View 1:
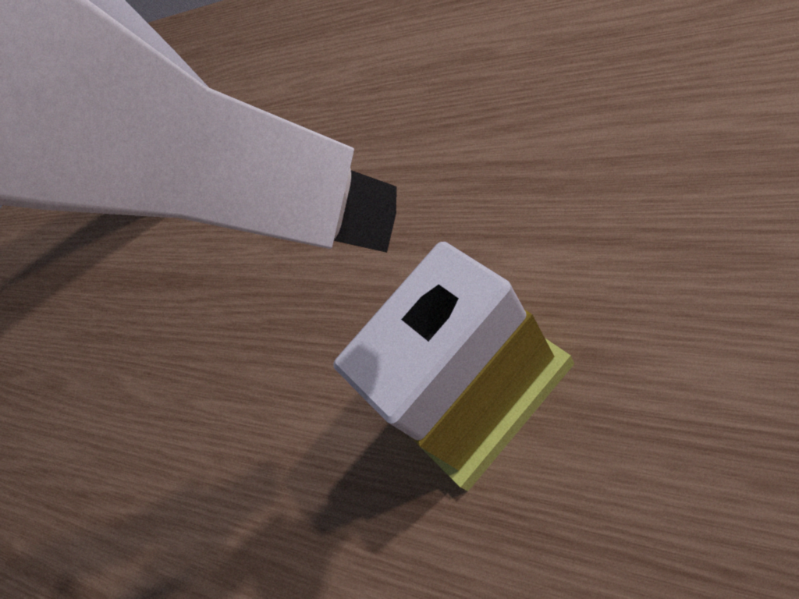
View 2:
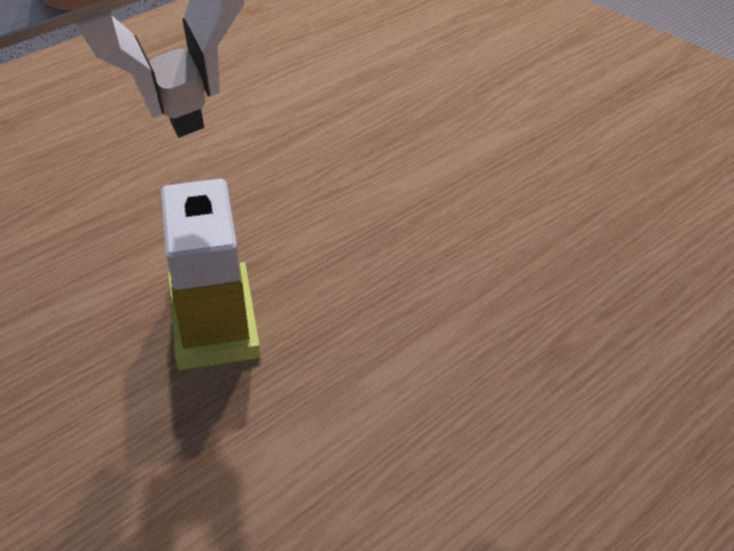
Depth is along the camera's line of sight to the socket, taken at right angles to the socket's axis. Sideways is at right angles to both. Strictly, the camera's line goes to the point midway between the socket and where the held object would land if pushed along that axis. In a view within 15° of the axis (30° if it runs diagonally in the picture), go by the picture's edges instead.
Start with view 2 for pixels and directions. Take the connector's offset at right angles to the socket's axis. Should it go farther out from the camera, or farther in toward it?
Farther in toward the camera, 5 mm.

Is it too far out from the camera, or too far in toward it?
Too far out from the camera, 5 mm.

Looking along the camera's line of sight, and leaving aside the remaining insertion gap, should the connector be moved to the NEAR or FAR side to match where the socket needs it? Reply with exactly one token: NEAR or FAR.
NEAR

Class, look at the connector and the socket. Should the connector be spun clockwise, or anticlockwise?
clockwise

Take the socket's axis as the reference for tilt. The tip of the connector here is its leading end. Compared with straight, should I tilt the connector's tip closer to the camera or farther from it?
Closer to the camera.
